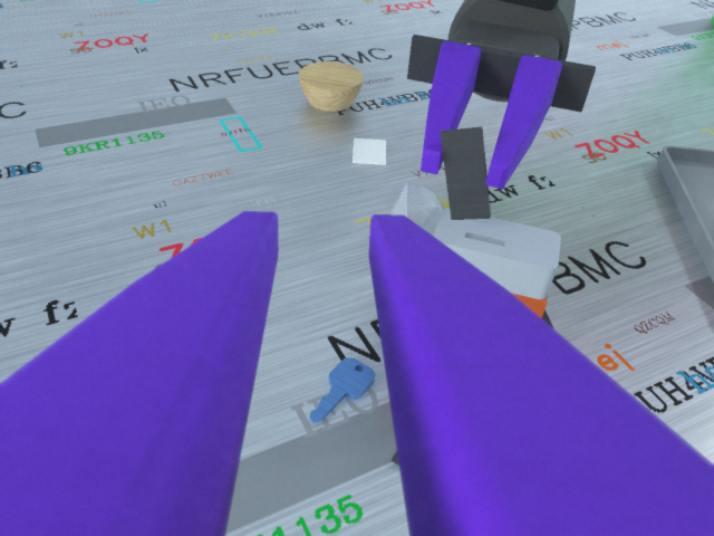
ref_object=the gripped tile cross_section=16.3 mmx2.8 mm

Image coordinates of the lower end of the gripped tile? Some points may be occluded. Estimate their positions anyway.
(471, 218)

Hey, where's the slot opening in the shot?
(485, 239)

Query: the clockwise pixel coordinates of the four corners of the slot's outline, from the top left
(466, 232), (505, 241), (504, 246), (464, 237)

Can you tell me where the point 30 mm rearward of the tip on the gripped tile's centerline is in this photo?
(463, 148)

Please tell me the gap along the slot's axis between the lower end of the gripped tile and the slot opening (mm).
11 mm

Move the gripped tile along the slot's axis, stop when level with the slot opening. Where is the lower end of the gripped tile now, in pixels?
(466, 238)

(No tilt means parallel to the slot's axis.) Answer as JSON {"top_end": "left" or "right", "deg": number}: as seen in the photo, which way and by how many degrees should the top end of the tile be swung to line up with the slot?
{"top_end": "right", "deg": 18}

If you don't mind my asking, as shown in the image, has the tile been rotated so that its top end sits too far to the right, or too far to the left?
Its top end sits 18° too far to the left.

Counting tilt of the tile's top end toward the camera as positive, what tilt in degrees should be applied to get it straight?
11°

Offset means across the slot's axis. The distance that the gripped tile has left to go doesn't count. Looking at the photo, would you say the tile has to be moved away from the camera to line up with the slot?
Yes

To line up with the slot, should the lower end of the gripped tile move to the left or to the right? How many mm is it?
Right, 8 mm

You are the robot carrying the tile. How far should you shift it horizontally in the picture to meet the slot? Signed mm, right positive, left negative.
+8 mm
